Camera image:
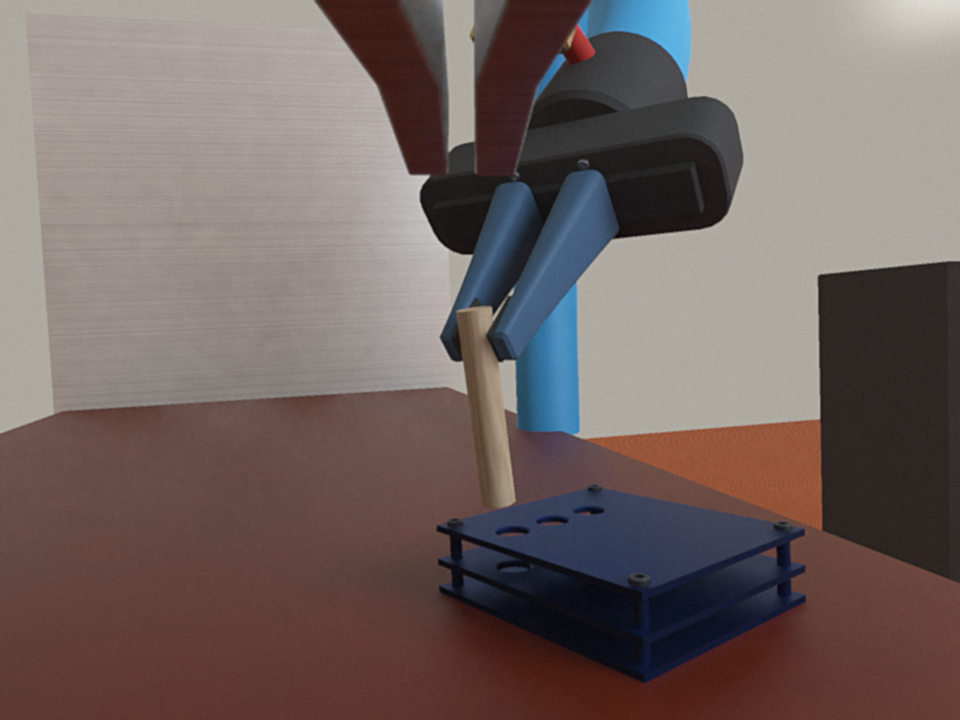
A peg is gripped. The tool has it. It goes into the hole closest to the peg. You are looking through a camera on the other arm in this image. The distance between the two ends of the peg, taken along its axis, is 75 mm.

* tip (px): (498, 501)
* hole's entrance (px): (512, 530)
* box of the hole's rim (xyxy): [495, 526, 529, 535]
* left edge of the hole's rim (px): (495, 531)
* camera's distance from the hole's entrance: 30.1 cm
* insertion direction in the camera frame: [0.04, 1.00, 0.05]
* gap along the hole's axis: 12 mm
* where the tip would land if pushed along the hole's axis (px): (499, 532)
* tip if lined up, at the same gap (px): (511, 500)

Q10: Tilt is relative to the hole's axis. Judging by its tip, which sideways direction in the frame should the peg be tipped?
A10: Left

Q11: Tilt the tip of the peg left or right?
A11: Left

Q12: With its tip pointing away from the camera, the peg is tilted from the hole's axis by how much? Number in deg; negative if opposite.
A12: +7

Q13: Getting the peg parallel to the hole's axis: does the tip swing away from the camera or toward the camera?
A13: toward

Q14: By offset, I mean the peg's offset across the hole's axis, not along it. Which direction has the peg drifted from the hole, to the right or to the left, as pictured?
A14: It has drifted to the left.

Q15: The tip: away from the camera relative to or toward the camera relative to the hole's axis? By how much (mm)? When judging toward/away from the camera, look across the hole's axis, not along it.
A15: toward, 1 mm
